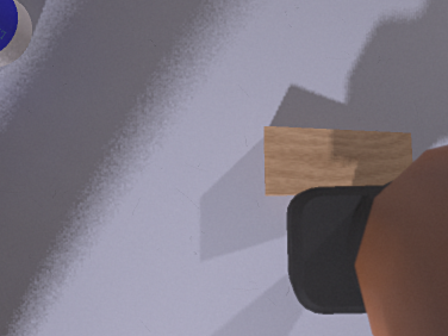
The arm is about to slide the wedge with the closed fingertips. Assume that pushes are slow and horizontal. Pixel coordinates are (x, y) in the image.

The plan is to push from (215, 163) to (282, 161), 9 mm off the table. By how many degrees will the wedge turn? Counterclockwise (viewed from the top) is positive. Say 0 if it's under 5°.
0
